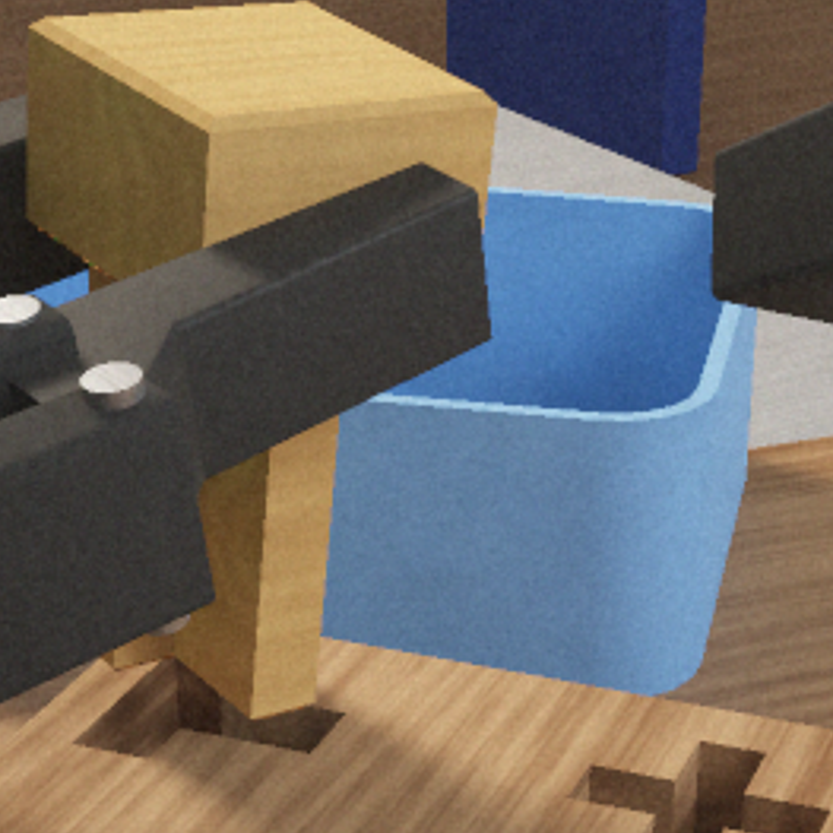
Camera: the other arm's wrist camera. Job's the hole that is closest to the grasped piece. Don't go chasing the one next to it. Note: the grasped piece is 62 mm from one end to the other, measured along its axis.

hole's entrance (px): (225, 713)
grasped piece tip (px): (224, 671)
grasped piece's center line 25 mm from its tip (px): (238, 444)
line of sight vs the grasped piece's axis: 61°
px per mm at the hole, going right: 9.9
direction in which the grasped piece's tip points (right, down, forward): [-0.14, 0.84, 0.53]
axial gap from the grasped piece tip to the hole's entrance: 4.7 mm
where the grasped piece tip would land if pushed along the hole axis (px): (226, 712)
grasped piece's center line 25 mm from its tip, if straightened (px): (212, 439)

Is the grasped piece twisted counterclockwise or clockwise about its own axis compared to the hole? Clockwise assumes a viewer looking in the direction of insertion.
clockwise

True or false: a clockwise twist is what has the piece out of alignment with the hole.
True

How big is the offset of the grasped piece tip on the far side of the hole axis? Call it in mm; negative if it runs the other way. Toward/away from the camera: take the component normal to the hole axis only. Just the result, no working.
0.1

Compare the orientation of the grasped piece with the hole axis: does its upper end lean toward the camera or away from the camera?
toward

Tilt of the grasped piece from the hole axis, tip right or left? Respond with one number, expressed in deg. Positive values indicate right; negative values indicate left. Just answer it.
-6

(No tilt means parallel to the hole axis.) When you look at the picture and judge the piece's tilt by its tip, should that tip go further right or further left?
The tip should go further right.
